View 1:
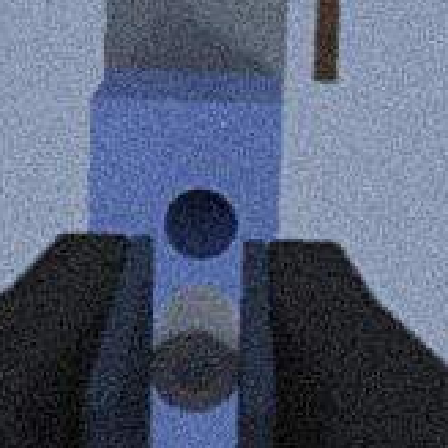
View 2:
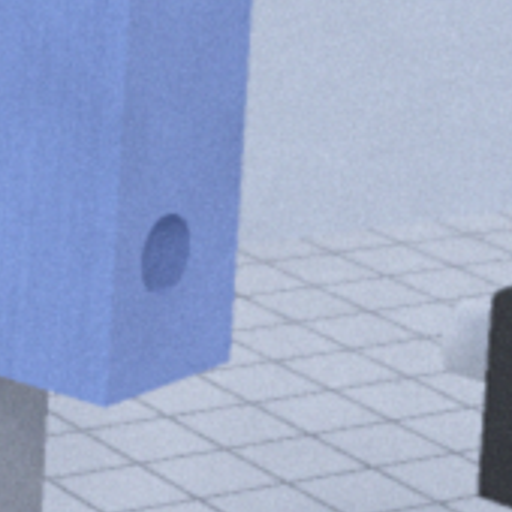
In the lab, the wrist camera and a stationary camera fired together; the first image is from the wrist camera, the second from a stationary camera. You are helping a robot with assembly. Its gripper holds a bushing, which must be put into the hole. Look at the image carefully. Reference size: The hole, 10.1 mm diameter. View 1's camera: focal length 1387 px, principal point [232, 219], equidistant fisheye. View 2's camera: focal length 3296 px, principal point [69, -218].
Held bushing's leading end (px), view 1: [199, 323]
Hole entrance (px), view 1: [200, 224]
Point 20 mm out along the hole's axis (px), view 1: [195, 264]
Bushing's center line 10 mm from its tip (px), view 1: [196, 355]
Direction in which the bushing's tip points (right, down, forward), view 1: [0.01, -0.24, 0.97]
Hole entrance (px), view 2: [165, 254]
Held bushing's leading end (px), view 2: [461, 336]
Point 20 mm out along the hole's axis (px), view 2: [302, 290]
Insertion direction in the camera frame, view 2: [-0.78, -0.13, 0.61]
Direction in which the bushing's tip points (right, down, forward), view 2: [-0.78, -0.13, 0.61]
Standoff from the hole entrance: 42.5 mm
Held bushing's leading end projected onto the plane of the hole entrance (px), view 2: [160, 255]
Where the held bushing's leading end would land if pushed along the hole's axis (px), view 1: [208, 225]

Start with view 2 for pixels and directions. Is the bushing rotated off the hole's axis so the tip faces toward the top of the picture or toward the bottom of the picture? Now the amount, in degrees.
0 deg

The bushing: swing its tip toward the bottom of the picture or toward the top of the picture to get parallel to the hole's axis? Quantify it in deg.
0 deg
